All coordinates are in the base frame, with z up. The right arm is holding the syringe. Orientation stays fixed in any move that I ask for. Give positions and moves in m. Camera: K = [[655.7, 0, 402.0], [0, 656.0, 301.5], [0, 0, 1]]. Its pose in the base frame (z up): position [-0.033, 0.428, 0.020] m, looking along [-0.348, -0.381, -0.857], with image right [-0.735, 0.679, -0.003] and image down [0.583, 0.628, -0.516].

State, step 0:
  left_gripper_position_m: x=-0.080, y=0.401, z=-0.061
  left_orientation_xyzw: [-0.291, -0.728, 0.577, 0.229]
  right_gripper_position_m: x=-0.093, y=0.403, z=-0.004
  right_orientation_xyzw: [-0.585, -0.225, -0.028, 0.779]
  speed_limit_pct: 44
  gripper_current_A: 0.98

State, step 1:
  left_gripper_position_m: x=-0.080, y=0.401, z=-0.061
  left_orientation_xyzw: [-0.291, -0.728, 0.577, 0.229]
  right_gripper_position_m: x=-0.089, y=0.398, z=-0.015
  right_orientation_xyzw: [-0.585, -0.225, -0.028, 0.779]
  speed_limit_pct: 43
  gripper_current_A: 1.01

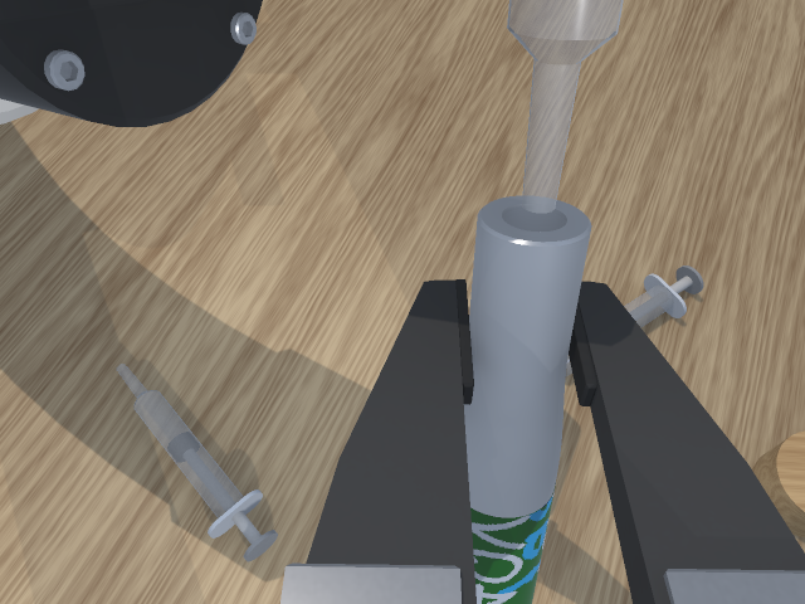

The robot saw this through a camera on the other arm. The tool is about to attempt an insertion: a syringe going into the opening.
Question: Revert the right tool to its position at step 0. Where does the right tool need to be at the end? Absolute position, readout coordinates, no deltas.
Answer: x=-0.093, y=0.403, z=-0.004
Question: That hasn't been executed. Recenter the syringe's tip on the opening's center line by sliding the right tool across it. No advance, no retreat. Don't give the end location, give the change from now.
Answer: x=-0.001, y=-0.001, z=-0.001
